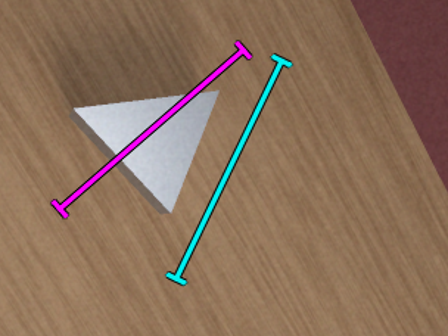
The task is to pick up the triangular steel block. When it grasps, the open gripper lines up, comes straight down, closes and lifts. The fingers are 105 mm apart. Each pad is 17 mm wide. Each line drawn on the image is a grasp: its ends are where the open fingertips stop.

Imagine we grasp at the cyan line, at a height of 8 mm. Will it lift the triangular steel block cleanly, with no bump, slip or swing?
No
